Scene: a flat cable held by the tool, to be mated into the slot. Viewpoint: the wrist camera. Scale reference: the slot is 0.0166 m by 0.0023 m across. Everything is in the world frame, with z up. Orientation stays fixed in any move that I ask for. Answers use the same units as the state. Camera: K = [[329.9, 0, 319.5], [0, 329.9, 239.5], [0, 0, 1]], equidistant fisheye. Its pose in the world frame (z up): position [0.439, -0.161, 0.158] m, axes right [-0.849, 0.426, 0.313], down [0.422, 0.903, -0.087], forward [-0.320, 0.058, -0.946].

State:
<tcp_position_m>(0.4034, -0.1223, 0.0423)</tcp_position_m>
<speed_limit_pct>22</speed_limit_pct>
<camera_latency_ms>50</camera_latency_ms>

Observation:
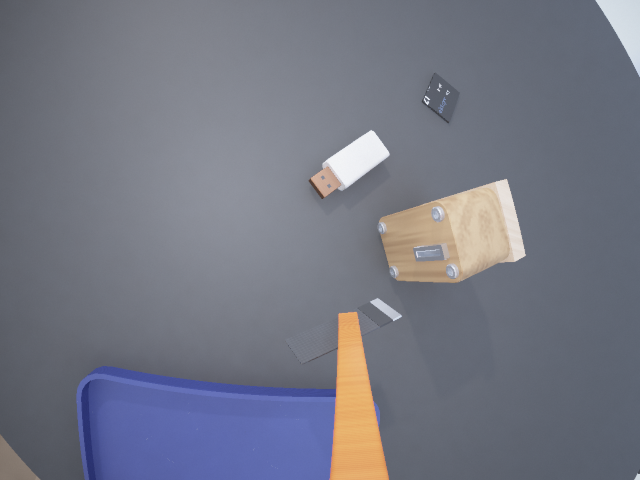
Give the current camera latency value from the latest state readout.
50 ms
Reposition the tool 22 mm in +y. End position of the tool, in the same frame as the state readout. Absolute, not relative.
(0.4034, -0.1003, 0.0423)
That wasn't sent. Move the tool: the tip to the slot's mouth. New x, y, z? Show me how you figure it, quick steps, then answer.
Now at (0.4034, -0.1223, 0.0423)
Move by (-0.0287, -0.0094, -0.0030)
x: 0.4034 - 0.0287 = 0.3747
y: -0.1223 - 0.0094 = -0.1317
z: 0.0423 - 0.0030 = 0.0393
So: (0.3747, -0.1317, 0.0393)
